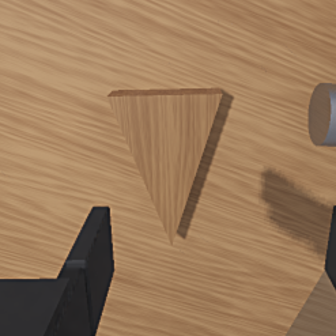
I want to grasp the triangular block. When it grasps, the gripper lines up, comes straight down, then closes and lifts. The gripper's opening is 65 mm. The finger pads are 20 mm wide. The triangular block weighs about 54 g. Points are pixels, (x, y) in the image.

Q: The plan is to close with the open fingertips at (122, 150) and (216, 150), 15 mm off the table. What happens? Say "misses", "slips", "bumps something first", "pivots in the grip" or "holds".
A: holds
